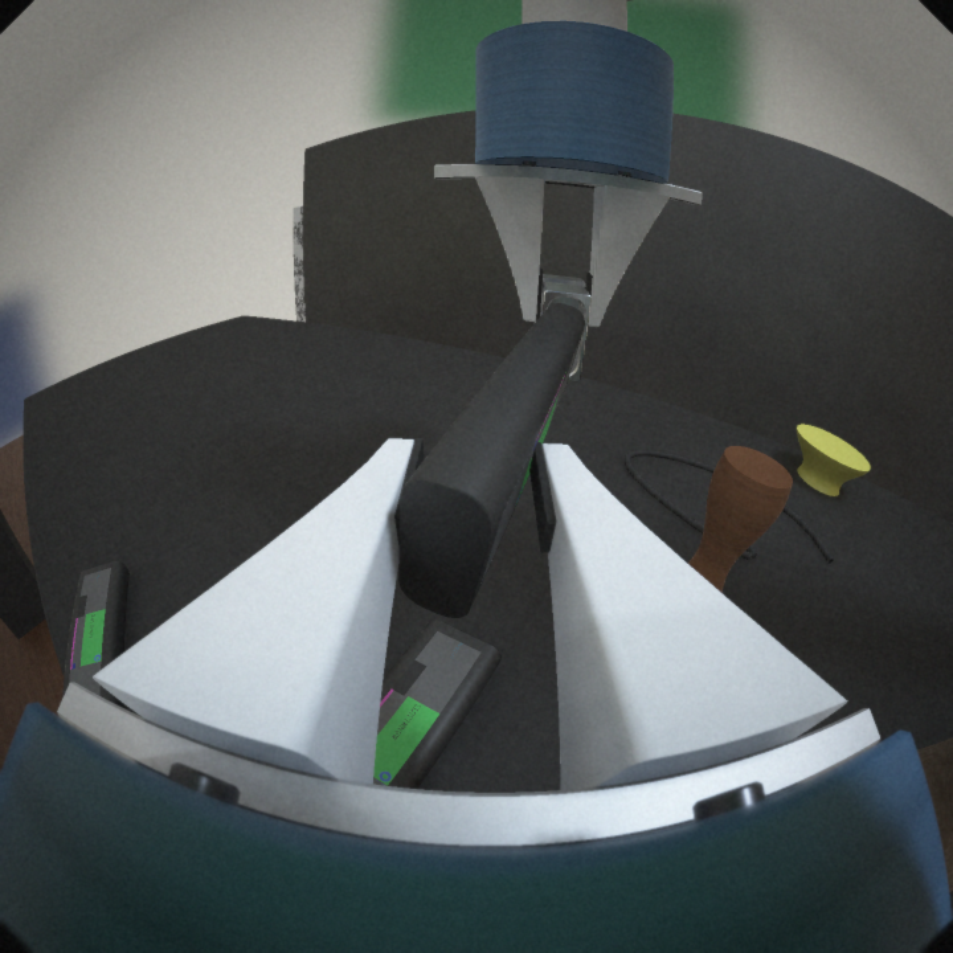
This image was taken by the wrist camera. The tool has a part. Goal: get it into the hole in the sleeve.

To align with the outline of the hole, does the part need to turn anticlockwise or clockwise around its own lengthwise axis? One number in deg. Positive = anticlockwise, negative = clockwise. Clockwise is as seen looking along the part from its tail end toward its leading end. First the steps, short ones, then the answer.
Across its leading end, its midline runs from (536, 343) to (575, 356)
Matched to the hole, that would run from (536, 346) to (576, 354)
So it's rolled about 8° clockwise
Answer: +8
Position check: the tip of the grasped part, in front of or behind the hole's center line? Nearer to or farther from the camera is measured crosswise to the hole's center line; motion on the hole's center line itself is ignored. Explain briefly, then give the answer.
Leading end at (556, 350), hole at (563, 338)
Gap along the axis ≈ 29.9 mm
Pushed straight in, it lands at (551, 325)
Its miss has a component of 14.6 px toward the viewer
Scale that way ≈ 2.33 px/mm
Offset = 14.6 / 2.33 = 6.3 mm
Answer: In front
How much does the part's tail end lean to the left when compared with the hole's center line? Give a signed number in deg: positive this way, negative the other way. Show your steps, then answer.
Leading end at (556, 350)
50 mm back along its center line: (516, 422)
If it were straight, that would be at (569, 424)
The difference has a component of 51.8 px to the left
At about 4.33 px/mm, that's 51.8 / 4.33 = 12.0 mm
Its tail end leans asin(12.0 / 50) = 14° that way, so its leading end points to the right
Answer: +14
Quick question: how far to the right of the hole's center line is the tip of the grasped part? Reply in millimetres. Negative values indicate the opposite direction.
-3.7
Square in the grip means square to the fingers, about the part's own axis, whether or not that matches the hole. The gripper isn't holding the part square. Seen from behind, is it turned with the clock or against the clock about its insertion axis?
It's turned with the clock.
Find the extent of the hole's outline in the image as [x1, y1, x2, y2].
[543, 297, 584, 375]
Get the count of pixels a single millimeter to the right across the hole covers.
2.4
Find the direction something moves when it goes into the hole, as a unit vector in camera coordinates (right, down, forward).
[0.11, -0.61, 0.79]
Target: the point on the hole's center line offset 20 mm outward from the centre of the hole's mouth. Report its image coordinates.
(567, 354)
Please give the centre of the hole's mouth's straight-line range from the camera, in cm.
16.9 cm
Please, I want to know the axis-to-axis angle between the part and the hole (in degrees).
14
